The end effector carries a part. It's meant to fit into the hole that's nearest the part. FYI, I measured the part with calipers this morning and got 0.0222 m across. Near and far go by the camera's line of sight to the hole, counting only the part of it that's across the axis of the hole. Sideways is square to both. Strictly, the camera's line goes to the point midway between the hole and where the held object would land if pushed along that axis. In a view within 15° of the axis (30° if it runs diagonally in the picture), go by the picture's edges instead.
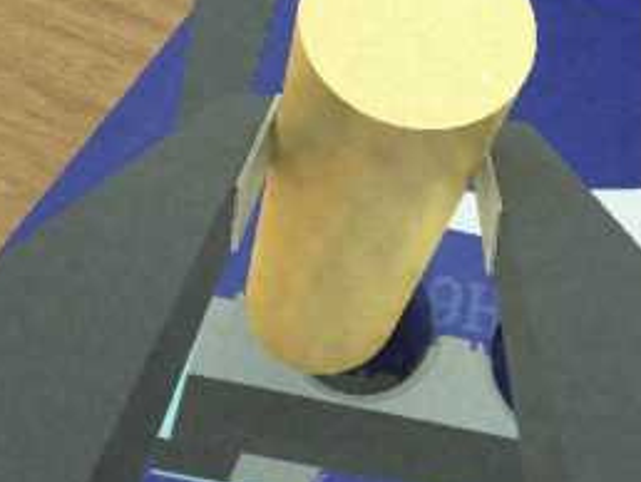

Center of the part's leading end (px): [323, 295]
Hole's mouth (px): [363, 316]
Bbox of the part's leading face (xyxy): [246, 223, 399, 374]
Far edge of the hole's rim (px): [394, 253]
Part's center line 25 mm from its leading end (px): [346, 230]
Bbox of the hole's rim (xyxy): [288, 245, 435, 392]
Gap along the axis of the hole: 12 mm
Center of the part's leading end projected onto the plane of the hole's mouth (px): [311, 322]
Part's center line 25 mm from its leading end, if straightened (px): [353, 230]
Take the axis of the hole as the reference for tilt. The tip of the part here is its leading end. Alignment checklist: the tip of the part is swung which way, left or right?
right
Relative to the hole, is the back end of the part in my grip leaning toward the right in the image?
No
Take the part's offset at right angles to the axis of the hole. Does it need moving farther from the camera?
Yes.
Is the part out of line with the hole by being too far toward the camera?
Yes
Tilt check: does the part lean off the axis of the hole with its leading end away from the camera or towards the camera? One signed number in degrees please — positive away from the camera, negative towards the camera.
+1
